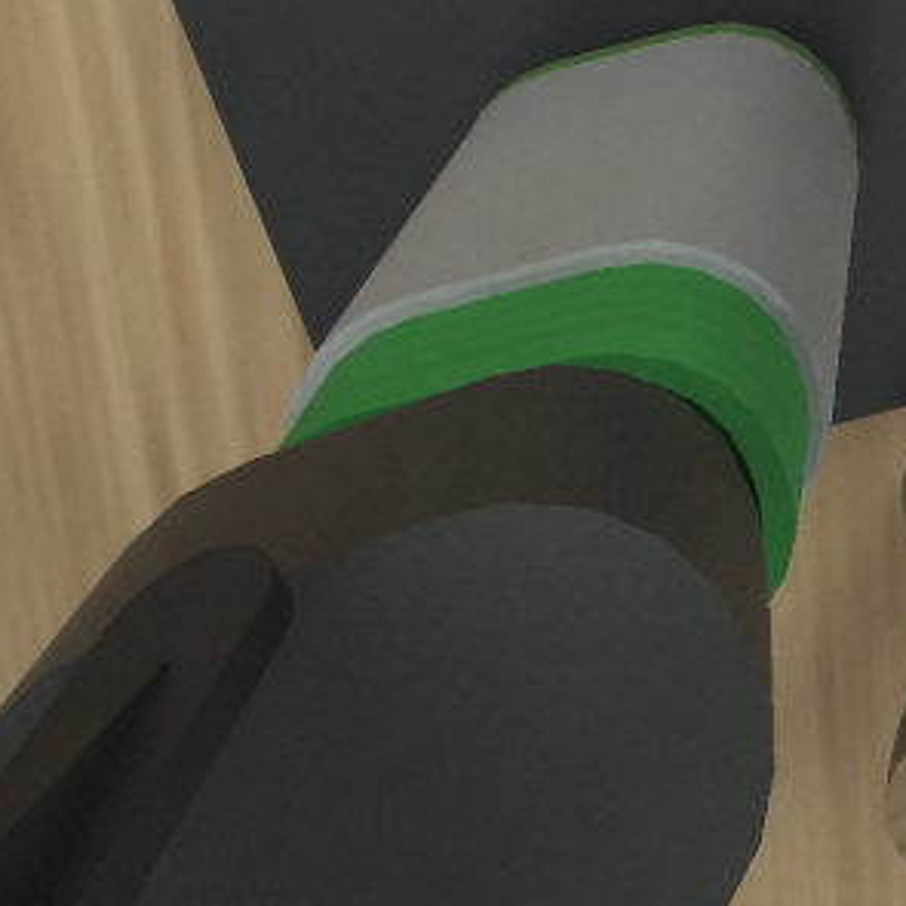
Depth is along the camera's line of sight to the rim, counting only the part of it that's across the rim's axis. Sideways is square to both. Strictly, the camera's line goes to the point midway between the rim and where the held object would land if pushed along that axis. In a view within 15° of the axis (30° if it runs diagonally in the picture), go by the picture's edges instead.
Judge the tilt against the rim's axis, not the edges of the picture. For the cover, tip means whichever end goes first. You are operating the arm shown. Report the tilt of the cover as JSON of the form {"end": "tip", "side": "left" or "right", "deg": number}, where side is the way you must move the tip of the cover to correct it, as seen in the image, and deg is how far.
{"end": "tip", "side": "right", "deg": 2}
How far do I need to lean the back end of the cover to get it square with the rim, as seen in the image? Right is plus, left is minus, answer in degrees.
-2°
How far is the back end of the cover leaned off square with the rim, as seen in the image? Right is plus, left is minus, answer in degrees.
2°
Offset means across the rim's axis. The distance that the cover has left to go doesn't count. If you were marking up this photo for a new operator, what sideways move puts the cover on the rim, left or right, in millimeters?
Right, 3 mm
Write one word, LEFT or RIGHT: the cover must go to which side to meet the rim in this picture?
RIGHT
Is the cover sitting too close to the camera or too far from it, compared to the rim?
Too far
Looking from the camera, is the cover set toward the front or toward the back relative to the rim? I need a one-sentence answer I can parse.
It is set toward the back.
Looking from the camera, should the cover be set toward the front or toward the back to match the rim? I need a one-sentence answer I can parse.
It should be set toward the front.
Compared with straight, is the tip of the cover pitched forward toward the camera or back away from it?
The tip is pitched back away from the camera.
